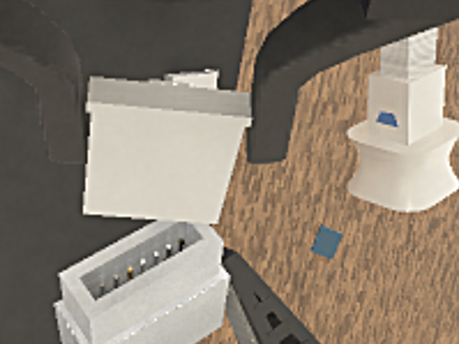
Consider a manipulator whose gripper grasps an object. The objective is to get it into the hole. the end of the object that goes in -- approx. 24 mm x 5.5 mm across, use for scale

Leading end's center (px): [150, 208]
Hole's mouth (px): [142, 257]
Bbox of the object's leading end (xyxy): [82, 191, 216, 225]
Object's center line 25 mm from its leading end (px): [169, 105]
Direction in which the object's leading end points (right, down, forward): [-0.13, 0.71, 0.69]
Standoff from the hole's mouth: 1.09 cm
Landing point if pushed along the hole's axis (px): [150, 242]
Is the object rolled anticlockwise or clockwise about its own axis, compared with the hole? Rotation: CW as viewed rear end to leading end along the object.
Clockwise
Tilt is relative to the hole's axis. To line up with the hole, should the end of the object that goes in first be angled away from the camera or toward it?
away
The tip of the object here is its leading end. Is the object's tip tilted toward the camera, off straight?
Yes.
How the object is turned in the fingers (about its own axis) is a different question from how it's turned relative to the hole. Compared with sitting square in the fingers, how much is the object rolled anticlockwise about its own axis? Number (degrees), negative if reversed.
0.3
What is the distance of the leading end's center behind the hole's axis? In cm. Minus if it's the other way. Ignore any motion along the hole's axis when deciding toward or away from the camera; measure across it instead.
0.34
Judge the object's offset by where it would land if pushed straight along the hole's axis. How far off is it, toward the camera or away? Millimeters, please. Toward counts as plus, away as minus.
-3.4 mm
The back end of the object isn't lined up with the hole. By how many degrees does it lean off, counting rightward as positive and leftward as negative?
+6.7°
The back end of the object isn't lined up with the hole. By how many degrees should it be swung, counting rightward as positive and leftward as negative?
-6.7°
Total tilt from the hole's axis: 7.9°
